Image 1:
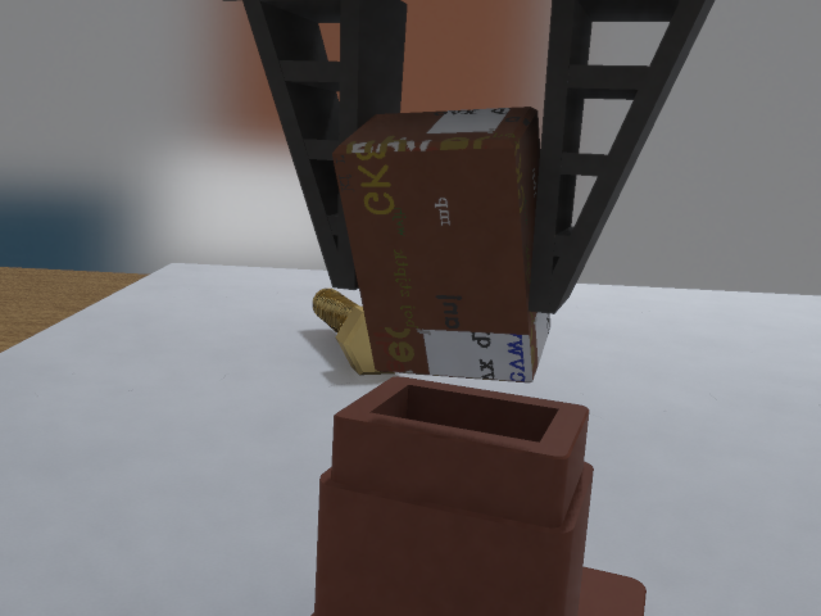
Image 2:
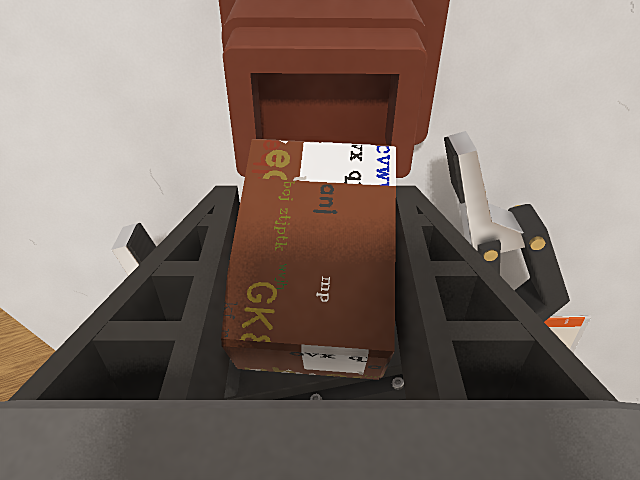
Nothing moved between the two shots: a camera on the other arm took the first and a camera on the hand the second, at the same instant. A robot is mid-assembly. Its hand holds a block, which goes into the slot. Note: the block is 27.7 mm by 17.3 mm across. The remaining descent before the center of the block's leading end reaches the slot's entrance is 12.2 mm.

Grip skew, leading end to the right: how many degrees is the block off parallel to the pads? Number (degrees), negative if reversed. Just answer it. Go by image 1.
5

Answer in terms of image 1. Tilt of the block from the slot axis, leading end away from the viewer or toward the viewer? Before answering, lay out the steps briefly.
If it were straight, the block would be seen about 76° from end-on
It's seen about 57° from end-on
Its tail end leans 76 - 57 = 19° toward the viewer, so its leading end points away from the viewer
Answer: Away

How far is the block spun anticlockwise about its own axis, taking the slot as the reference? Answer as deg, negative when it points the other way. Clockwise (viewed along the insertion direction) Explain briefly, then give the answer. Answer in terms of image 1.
Across its leading end, its midline runs from (397, 347) to (537, 356)
Matched to the slot, that would run from (397, 347) to (537, 357)
So it's rolled about 0°
Answer: 0

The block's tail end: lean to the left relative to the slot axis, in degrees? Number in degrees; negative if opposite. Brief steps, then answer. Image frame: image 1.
Leading end at (465, 352)
30 mm back along its center line: (444, 194)
If it were straight, that would be at (478, 181)
The difference has a component of 30.5 px to the left
At about 6.08 px/mm, that's 30.5 / 6.08 = 5.0 mm
Its tail end leans asin(5.0 / 30) = 10° that way, so its leading end points to the right
Answer: 10

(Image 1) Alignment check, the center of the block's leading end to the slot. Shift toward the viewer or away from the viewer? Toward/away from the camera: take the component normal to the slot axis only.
Away

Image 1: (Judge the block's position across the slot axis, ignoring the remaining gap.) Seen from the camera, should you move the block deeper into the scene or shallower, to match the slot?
Deeper

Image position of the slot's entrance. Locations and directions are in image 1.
(467, 410)

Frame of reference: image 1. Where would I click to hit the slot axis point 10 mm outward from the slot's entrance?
(471, 358)

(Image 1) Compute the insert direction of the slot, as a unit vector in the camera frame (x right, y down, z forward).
[-0.06, 0.98, 0.18]

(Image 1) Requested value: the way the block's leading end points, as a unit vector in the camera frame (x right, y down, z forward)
[0.14, 0.86, 0.49]

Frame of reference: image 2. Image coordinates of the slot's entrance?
(324, 119)

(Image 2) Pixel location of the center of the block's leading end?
(324, 166)

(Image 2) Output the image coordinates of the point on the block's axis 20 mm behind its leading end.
(316, 252)

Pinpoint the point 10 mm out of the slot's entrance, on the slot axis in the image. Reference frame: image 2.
(324, 141)

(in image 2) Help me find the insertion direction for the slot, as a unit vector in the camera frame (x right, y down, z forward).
[0.00, -0.65, 0.76]

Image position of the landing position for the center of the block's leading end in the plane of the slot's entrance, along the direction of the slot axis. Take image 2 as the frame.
(323, 137)

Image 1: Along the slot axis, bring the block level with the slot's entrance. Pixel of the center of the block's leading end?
(460, 417)
